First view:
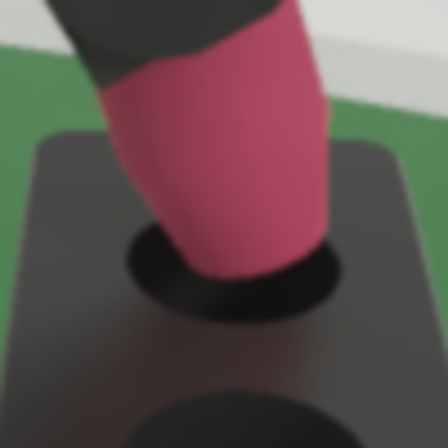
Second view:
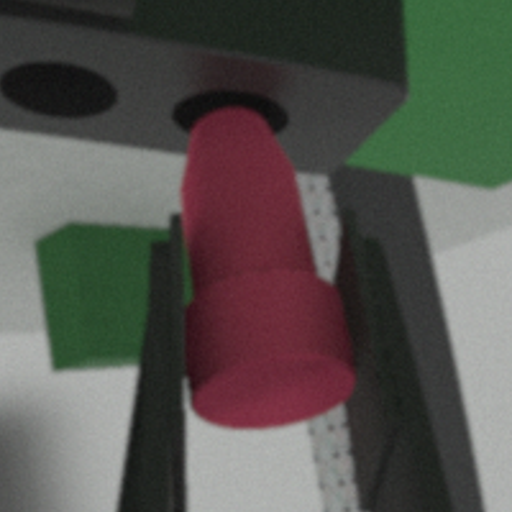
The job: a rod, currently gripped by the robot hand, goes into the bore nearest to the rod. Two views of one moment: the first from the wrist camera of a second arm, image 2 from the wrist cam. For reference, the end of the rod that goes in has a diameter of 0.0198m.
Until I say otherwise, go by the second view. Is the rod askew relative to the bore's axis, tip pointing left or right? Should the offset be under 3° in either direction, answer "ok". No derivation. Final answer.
Left
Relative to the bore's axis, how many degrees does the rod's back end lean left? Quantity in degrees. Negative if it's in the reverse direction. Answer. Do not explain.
-9
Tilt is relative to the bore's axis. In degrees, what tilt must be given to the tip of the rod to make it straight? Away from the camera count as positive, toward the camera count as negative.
-17°
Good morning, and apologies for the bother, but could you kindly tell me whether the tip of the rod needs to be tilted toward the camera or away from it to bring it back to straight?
Toward
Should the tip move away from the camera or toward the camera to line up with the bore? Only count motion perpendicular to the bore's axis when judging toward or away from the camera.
Toward
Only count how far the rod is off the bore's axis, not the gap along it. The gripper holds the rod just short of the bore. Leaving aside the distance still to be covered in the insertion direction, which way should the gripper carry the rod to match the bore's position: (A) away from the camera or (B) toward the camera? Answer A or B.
B
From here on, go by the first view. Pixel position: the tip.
[256, 238]
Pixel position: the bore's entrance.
[234, 261]
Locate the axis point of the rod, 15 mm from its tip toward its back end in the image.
[213, 97]
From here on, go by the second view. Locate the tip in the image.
[229, 135]
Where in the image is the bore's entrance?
[230, 118]
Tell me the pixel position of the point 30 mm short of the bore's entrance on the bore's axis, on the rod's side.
[222, 283]
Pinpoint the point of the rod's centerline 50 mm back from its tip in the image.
[274, 393]
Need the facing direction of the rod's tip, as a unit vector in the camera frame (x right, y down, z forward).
[-0.11, -0.80, 0.58]
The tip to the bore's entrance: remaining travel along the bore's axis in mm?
2.3 mm
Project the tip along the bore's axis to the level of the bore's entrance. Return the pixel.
[229, 123]
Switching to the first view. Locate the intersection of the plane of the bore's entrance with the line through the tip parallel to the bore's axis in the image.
[255, 259]
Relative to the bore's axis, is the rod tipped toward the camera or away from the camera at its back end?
Away
